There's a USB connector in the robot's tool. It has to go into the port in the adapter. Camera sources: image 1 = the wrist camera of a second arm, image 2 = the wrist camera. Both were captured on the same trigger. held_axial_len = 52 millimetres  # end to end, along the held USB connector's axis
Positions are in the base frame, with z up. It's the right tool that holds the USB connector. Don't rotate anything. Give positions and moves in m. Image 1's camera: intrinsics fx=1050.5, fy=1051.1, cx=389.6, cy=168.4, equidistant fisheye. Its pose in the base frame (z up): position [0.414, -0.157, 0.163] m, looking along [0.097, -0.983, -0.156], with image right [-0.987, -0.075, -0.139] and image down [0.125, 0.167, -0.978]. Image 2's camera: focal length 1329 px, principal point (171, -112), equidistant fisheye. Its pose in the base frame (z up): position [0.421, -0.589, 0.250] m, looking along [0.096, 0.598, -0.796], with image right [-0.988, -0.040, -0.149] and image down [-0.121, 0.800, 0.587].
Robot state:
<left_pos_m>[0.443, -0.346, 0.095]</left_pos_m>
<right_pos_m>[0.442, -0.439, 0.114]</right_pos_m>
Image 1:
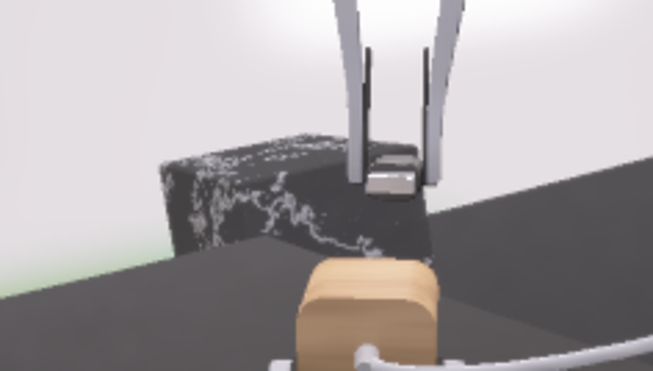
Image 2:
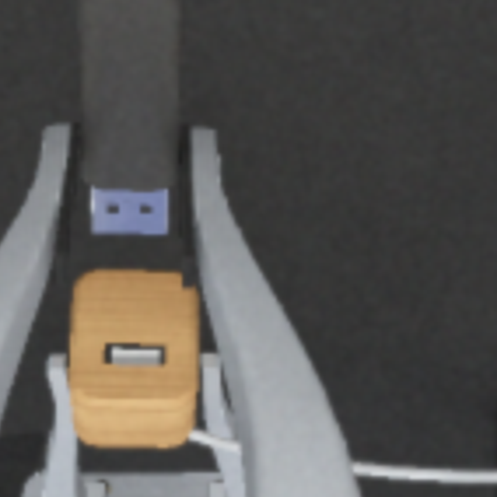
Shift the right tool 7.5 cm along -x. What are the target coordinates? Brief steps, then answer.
Now at [0.442, -0.439, 0.114]
Move by [-0.075, 0.000, 0.000]
x: 0.442 - 0.075 = 0.367
y: -0.439 + 0.000 = -0.439
z: 0.114 + 0.000 = 0.114
Final answer: [0.367, -0.439, 0.114]
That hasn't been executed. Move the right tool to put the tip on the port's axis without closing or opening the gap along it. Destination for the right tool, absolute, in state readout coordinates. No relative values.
[0.442, -0.440, 0.106]
